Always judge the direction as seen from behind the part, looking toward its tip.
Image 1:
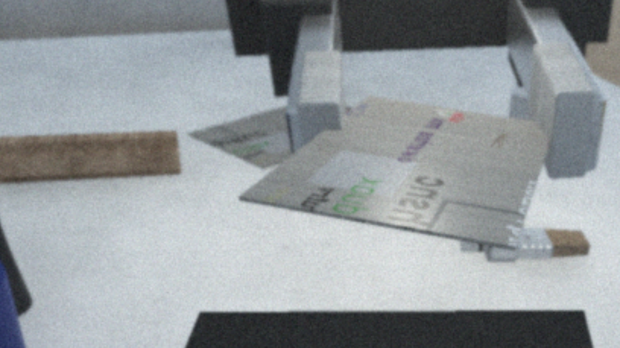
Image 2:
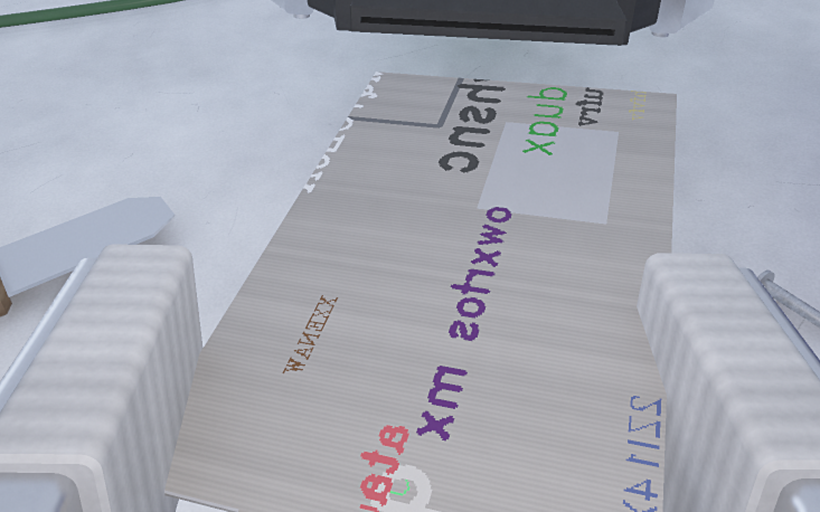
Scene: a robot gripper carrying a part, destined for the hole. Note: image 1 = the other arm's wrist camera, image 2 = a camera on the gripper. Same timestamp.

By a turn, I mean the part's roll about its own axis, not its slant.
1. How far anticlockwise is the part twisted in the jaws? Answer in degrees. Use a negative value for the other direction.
+7

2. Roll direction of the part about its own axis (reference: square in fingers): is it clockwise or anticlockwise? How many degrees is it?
7° anticlockwise

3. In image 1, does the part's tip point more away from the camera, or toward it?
toward
